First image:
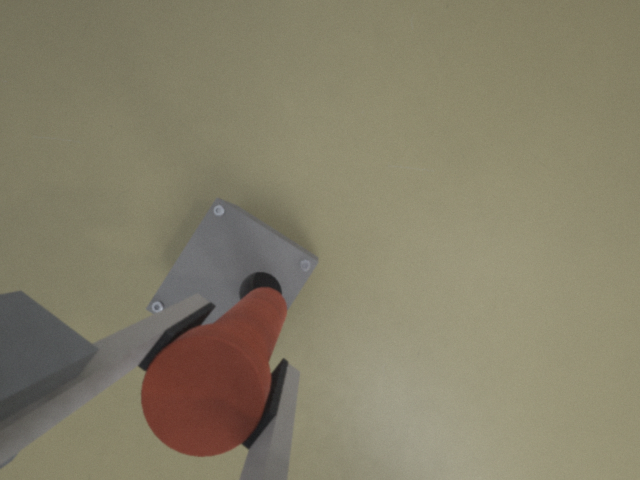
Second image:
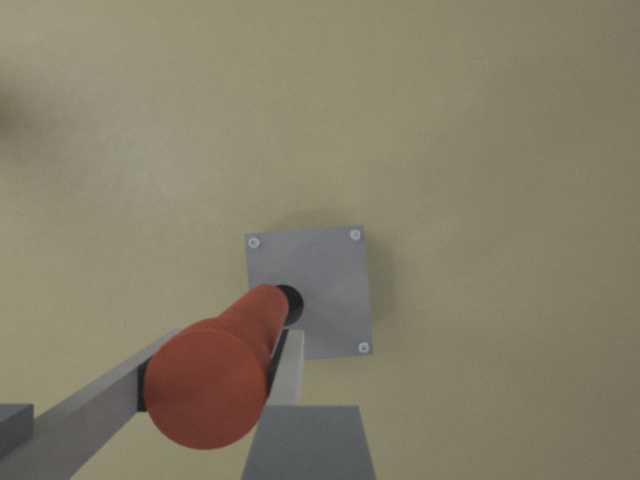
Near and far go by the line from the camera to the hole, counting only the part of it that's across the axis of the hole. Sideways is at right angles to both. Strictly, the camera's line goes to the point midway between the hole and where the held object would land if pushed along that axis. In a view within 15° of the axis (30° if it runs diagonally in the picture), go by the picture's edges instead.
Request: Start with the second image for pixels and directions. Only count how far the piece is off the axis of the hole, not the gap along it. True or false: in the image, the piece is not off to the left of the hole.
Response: False

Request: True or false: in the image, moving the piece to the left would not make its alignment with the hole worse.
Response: False
